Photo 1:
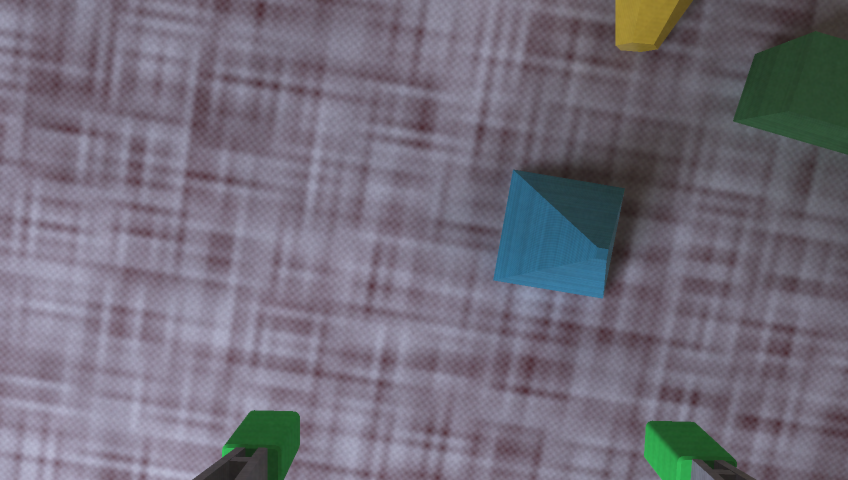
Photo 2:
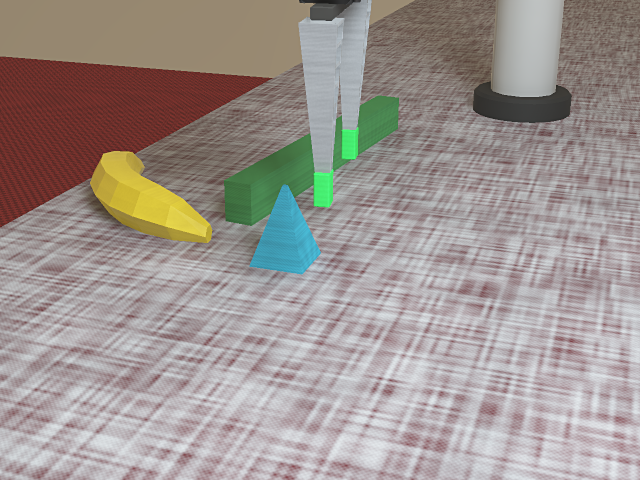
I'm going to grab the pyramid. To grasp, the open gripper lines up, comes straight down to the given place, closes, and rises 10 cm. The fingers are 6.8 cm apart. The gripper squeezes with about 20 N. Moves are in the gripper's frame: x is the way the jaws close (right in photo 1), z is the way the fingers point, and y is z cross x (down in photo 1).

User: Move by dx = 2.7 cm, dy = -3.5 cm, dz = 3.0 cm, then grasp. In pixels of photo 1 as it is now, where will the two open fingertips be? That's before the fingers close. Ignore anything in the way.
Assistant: [437, 241] and [720, 248]

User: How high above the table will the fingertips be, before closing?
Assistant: 3.1 cm

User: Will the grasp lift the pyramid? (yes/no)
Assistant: yes

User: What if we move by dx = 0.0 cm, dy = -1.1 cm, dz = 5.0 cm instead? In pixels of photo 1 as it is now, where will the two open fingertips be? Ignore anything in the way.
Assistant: [337, 319] and [584, 326]

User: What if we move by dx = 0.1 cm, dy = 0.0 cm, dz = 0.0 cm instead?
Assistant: [303, 430] and [647, 439]

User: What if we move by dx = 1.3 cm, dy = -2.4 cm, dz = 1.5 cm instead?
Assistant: [375, 297] and [688, 305]

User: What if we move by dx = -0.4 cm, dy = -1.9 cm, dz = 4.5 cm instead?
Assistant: [320, 292] and [576, 298]

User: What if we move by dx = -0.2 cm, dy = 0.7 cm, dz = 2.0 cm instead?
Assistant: [308, 424] and [603, 432]
